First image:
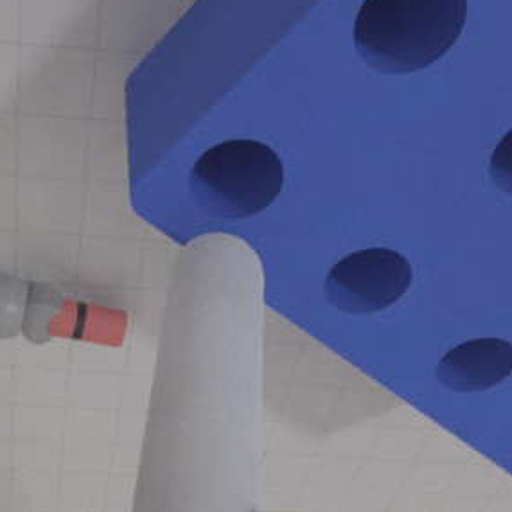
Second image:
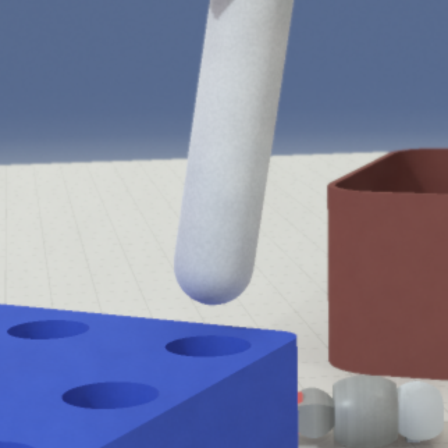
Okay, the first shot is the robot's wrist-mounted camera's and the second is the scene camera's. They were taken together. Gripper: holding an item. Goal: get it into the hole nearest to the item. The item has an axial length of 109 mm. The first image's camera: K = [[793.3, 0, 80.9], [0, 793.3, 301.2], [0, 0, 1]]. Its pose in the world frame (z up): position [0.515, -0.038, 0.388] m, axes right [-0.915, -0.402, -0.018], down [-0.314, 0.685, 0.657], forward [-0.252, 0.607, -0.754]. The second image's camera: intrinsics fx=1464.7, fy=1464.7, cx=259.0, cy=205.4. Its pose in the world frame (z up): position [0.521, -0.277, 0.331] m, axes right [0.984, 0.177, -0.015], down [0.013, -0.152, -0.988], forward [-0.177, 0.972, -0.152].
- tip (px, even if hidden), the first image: (218, 251)
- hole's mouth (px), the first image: (236, 180)
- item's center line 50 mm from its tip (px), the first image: (201, 440)
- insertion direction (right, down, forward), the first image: [0.02, -0.66, 0.75]
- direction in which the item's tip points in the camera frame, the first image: [0.18, -0.65, 0.74]
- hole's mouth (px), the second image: (208, 345)
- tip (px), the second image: (208, 303)
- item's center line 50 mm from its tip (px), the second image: (239, 86)
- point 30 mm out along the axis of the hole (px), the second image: (205, 211)
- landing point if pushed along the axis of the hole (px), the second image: (208, 331)
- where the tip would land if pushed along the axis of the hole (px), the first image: (215, 232)

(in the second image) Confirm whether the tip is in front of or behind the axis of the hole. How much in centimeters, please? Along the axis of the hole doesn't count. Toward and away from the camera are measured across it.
behind, 1.33 cm

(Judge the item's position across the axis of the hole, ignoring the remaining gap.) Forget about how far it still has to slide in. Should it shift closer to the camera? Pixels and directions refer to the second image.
Yes

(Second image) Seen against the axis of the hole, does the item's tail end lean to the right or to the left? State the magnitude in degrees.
right, 9°

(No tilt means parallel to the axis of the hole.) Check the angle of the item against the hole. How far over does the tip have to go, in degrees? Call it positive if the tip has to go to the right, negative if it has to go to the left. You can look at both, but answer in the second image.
+9°

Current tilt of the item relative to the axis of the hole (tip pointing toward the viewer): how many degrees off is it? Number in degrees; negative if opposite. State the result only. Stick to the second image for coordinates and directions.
2

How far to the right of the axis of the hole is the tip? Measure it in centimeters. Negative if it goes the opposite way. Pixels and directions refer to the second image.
0.02

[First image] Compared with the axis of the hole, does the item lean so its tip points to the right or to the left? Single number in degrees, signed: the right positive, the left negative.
9

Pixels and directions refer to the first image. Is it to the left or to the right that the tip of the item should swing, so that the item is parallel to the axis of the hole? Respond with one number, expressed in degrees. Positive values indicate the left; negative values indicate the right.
9
